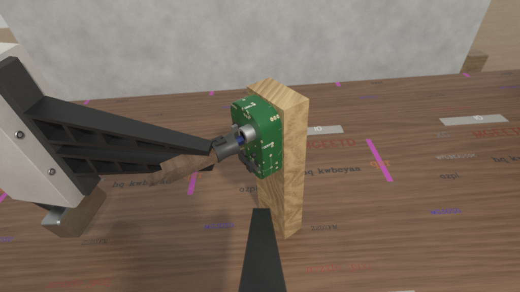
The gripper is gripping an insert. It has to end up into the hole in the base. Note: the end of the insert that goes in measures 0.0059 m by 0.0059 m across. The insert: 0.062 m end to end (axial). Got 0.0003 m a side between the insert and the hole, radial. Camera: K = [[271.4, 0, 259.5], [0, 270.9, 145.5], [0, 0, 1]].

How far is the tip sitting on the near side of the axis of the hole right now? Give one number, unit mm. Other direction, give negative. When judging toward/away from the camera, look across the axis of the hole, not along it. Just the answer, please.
-0.5
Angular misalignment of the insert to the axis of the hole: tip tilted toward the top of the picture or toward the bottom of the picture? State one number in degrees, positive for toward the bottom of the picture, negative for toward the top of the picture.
1
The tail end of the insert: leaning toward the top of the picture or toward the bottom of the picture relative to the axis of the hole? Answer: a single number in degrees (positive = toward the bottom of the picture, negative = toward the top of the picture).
-1
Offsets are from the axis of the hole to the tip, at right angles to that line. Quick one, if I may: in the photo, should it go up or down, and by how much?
Up, 2.2 mm
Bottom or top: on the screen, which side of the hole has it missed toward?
bottom
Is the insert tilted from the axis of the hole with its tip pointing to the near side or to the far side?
near side
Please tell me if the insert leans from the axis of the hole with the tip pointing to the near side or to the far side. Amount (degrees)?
6° to the near side
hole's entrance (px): (242, 135)
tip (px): (242, 139)
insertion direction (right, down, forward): [0.82, -0.41, 0.41]
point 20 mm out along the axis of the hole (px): (215, 148)
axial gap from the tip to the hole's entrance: 0.8 mm
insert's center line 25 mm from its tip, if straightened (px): (208, 155)
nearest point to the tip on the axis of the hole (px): (241, 136)
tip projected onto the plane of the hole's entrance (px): (243, 138)
